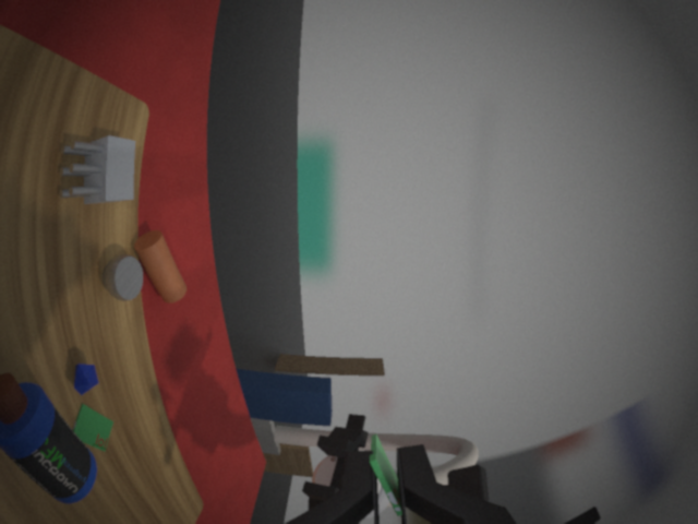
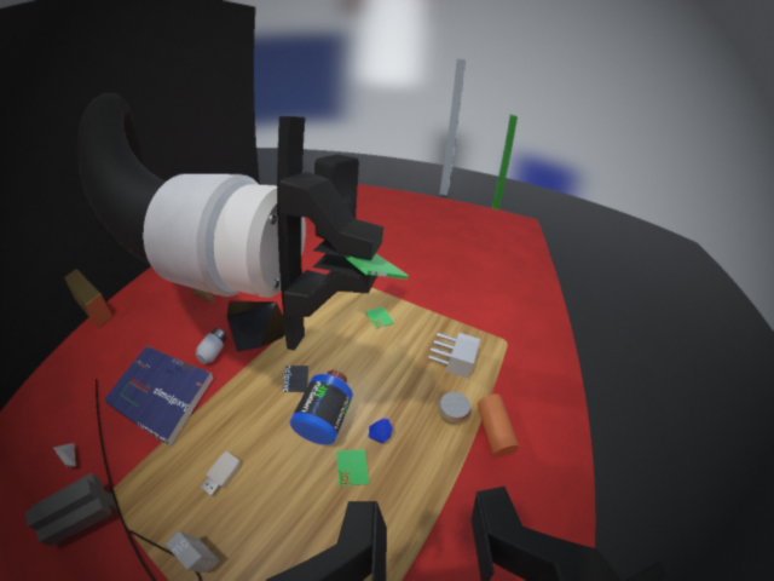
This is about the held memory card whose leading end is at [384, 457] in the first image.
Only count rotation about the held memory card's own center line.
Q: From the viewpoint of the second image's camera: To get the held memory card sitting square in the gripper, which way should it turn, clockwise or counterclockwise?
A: counterclockwise
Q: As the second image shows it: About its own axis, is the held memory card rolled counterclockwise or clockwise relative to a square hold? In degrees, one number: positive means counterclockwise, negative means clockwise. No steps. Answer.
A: -18
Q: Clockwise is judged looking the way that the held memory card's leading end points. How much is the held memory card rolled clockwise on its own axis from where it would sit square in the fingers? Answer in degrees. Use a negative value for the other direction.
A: -18
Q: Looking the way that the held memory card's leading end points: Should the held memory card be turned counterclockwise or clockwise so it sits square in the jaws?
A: clockwise
